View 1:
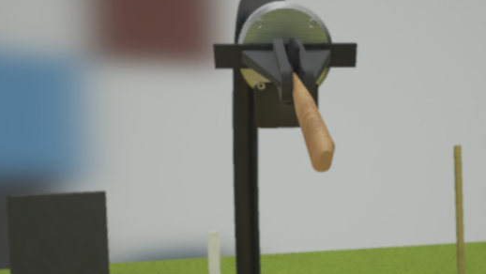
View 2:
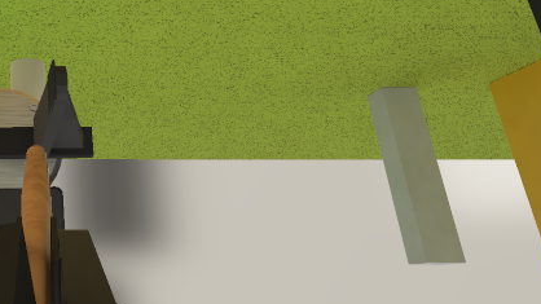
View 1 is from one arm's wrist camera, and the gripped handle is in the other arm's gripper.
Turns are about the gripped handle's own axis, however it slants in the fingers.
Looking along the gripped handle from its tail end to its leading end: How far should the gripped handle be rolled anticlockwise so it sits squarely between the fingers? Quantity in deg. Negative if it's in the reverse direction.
-10
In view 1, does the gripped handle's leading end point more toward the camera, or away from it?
Toward
